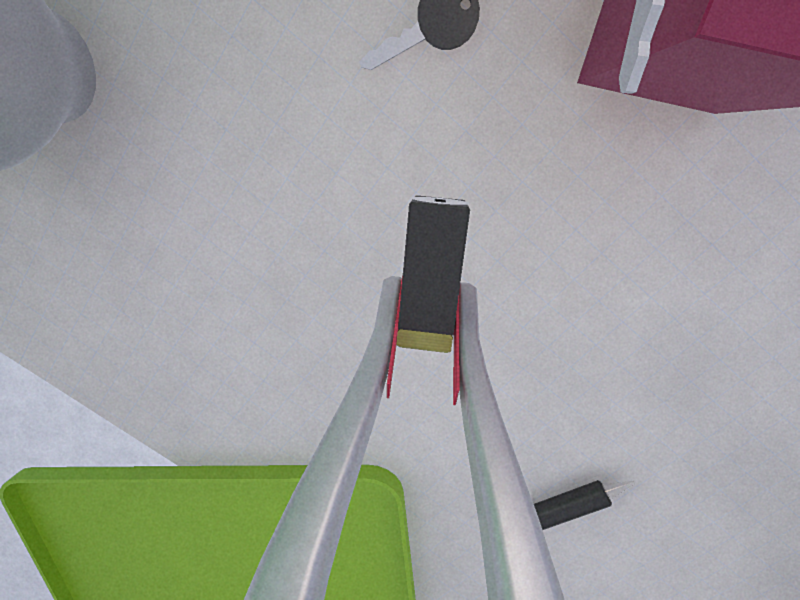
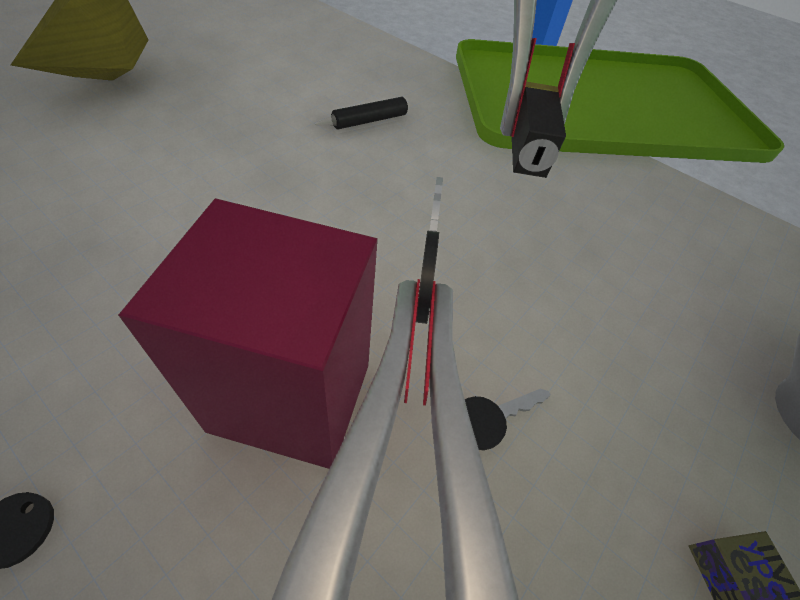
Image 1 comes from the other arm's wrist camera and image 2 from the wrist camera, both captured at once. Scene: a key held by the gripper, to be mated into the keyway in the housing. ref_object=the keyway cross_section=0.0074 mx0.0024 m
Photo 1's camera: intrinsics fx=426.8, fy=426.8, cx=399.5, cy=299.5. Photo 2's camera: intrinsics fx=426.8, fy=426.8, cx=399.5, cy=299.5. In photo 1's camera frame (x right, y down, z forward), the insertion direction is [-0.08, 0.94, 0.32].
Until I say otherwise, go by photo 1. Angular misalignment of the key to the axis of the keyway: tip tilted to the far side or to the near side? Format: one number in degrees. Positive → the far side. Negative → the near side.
-1
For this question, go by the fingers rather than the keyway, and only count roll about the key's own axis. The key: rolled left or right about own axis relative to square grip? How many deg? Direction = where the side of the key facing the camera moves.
0°
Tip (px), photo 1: (628, 92)
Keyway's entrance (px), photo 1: (440, 200)
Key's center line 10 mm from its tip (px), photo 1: (642, 31)
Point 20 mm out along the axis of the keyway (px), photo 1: (451, 99)
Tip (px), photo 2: (439, 179)
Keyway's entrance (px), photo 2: (538, 155)
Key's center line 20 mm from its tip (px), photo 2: (433, 226)
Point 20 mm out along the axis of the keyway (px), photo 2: (542, 194)
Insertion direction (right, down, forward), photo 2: [0.12, -0.81, 0.57]
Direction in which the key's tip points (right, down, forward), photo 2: [0.14, -0.81, 0.57]
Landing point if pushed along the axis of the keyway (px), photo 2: (444, 134)
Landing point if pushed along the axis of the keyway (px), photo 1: (599, 216)
